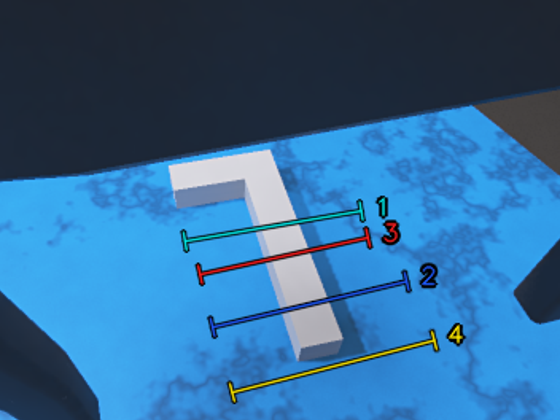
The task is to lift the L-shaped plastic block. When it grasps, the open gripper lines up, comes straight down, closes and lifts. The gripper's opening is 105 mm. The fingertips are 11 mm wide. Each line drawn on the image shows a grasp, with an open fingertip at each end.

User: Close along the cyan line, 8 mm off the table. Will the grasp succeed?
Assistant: Yes
